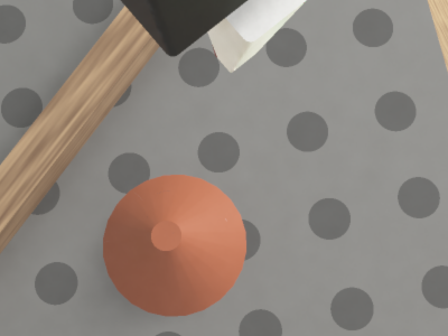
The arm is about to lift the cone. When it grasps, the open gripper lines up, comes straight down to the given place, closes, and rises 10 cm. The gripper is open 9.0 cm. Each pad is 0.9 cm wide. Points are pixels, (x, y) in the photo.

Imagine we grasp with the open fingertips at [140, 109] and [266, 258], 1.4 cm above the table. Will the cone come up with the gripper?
No.
